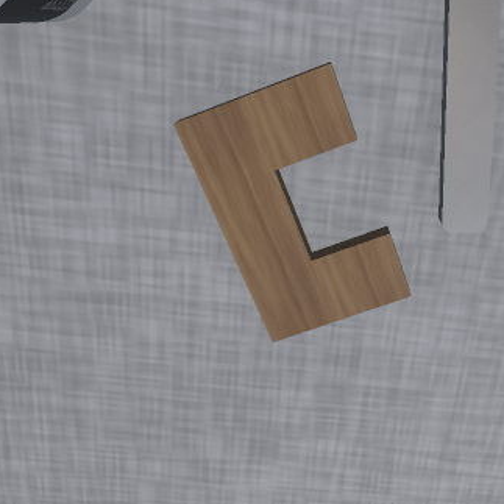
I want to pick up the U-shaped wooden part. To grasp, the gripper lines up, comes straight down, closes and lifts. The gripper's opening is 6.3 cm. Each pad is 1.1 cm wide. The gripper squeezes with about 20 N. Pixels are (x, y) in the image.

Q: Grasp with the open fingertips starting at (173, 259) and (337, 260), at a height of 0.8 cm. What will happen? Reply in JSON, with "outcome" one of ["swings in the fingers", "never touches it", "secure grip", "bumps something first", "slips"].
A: {"outcome": "bumps something first"}
